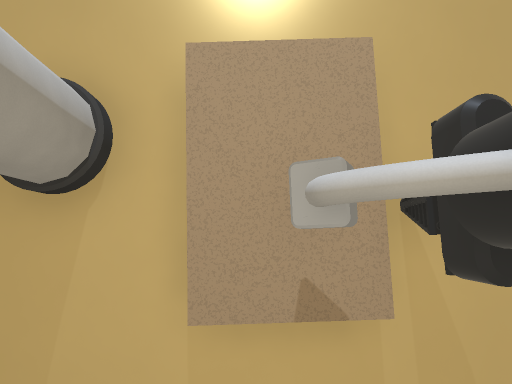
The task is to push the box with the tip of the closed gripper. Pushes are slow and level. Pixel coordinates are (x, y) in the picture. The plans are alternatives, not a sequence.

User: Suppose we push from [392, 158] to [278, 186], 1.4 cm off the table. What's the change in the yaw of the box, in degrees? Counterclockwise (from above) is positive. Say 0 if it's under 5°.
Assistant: 0

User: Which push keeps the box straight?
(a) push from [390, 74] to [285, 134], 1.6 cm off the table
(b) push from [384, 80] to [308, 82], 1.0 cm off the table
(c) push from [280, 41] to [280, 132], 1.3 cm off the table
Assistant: (c)

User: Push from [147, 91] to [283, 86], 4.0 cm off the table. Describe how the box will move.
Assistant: It slides, and turns clockwise by about 30° (seen from above).

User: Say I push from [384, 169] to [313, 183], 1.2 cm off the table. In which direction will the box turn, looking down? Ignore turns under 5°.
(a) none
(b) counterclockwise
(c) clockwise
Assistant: a

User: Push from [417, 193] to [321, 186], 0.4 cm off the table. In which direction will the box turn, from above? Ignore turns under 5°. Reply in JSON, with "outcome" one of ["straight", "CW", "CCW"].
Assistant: {"outcome": "straight"}

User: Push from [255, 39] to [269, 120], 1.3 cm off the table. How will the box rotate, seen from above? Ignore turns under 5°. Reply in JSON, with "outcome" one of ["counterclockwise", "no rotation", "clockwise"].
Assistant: {"outcome": "no rotation"}

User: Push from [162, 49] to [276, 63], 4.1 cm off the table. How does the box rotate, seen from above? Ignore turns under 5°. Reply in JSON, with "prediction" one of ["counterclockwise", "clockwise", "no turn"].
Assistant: {"prediction": "clockwise"}

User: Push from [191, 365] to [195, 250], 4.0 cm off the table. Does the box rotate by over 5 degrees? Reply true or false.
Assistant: true

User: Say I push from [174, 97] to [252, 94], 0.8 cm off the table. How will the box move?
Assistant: It slides, and turns clockwise by about 25° (seen from above).

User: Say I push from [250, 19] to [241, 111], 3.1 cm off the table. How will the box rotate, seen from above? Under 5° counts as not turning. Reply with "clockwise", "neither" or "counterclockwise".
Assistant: counterclockwise

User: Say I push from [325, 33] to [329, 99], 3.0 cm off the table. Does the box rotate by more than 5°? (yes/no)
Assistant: yes
